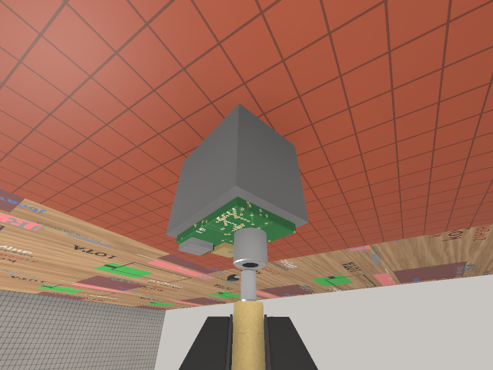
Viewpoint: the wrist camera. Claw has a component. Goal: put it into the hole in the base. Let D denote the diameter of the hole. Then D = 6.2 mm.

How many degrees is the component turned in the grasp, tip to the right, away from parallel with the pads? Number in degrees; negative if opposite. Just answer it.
0.0

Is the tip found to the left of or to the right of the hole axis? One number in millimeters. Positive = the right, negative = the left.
-0.7

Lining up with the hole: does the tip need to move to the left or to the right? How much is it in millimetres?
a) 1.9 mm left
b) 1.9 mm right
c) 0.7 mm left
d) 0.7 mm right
d
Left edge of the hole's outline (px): (242, 265)

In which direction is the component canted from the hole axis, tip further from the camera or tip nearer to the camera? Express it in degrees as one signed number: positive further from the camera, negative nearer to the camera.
0.0
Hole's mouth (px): (250, 265)
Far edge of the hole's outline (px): (250, 267)
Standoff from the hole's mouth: 1.4 mm
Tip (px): (248, 269)
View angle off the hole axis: 73.9°
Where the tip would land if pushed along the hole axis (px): (248, 266)
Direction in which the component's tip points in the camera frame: [0.01, -0.81, 0.59]
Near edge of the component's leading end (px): (248, 268)
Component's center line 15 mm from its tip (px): (248, 316)
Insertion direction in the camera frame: [0.01, -0.81, 0.59]
